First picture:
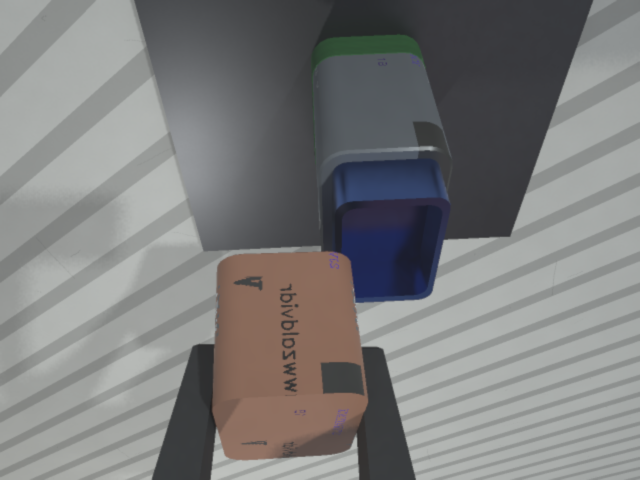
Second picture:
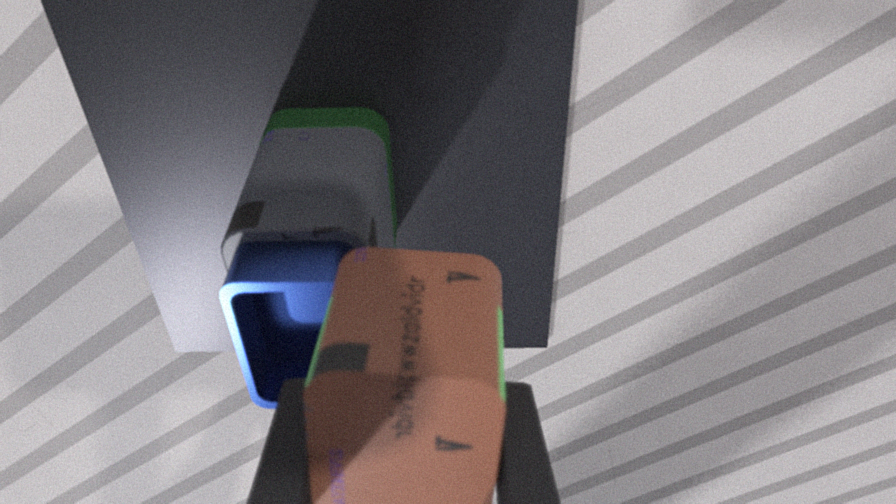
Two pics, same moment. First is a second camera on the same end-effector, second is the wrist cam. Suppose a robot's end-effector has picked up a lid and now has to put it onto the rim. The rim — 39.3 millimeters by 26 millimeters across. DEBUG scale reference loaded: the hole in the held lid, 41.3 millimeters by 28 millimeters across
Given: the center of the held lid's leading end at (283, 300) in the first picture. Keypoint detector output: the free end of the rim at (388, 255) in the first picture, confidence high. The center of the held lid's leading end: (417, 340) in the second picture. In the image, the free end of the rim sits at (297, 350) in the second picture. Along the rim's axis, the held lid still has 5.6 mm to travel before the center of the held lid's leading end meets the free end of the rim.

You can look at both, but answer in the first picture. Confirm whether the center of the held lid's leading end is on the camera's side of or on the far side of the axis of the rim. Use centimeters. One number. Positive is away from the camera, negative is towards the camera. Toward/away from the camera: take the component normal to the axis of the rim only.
0.76

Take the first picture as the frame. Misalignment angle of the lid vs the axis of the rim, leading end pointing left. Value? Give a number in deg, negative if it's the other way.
1

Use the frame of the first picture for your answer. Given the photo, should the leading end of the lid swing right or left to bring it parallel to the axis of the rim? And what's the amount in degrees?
Right, 1°

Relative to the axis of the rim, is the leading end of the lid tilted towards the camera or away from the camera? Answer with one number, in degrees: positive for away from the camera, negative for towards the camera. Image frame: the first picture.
-6

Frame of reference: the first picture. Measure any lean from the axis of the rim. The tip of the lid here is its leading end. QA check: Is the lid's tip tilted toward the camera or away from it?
The tip is tilted 6° toward the camera.

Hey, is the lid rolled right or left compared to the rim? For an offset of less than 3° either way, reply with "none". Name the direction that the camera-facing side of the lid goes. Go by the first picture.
Right

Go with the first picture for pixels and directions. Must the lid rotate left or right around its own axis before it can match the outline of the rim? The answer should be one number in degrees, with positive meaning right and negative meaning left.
-4
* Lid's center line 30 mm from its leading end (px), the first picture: (289, 420)
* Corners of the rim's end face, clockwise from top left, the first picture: (335, 202), (453, 196), (430, 299), (335, 304)
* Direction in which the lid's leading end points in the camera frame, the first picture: [-0.08, -0.82, 0.57]
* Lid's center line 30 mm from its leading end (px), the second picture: (403, 461)
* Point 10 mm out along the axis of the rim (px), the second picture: (289, 387)
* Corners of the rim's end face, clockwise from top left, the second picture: (215, 283), (347, 281), (367, 408), (254, 409)
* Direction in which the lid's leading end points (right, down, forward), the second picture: [0.04, -0.56, 0.83]
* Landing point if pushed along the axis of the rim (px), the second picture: (418, 320)
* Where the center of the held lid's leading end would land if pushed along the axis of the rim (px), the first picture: (283, 282)
